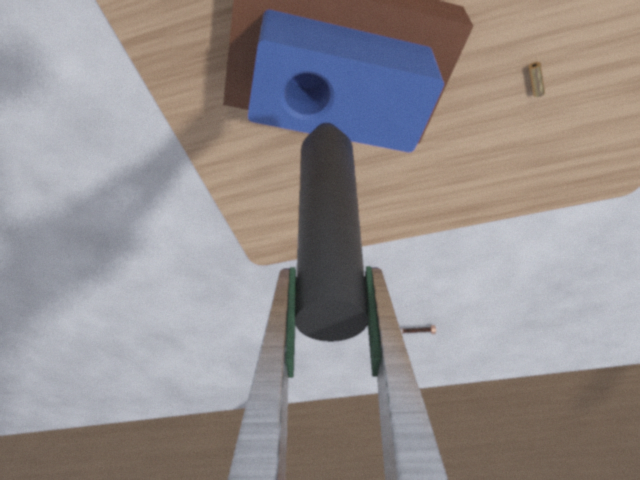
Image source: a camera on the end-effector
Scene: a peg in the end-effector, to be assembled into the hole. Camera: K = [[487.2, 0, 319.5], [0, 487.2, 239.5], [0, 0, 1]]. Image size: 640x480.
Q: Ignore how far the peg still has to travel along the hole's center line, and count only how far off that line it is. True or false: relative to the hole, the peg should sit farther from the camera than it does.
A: True
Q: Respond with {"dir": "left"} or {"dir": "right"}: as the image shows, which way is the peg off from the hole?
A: {"dir": "right"}
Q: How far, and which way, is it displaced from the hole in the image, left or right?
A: 8.5 mm right
